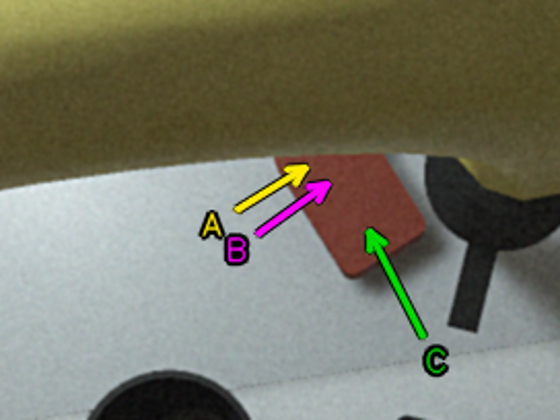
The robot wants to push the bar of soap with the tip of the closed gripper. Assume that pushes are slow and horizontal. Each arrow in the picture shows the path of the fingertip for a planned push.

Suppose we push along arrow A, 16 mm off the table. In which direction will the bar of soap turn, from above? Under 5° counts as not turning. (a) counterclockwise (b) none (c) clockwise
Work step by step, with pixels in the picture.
The push goes from (237, 209) to (305, 167).
In the picture, it goes mostly right.
The center of mass is at (349, 194).
The push's line passes above the center of mass.
Pushing right, above the center of mass, turns it clockwise.
Answer: c
